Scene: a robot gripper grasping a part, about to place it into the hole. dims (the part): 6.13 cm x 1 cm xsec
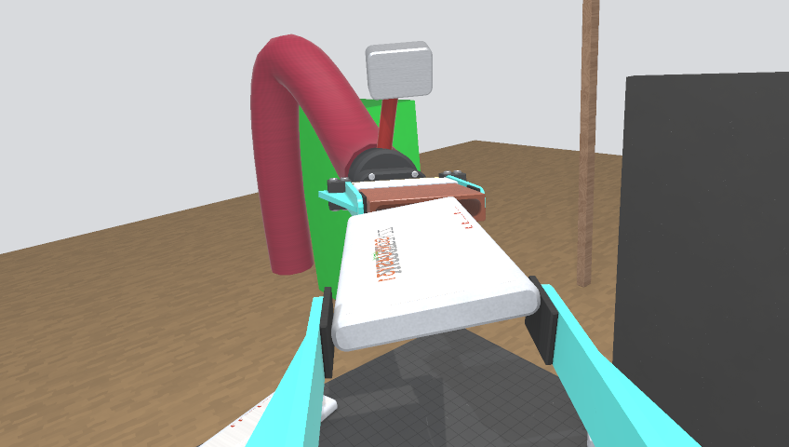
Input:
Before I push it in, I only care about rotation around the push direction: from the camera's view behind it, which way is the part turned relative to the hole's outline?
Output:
Counterclockwise
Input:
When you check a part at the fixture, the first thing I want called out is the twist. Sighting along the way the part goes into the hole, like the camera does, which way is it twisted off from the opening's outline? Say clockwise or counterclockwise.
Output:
counterclockwise
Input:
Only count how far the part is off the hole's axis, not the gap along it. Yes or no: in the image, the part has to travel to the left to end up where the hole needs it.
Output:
No
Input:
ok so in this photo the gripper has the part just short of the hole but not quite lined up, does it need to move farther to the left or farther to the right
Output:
farther to the right
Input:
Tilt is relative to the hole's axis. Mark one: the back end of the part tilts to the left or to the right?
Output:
left
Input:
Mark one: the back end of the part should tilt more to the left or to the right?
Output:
right
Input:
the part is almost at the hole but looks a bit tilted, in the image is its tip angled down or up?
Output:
its tip is angled up.
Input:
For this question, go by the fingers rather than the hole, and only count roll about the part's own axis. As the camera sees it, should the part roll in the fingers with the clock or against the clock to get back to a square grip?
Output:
with the clock
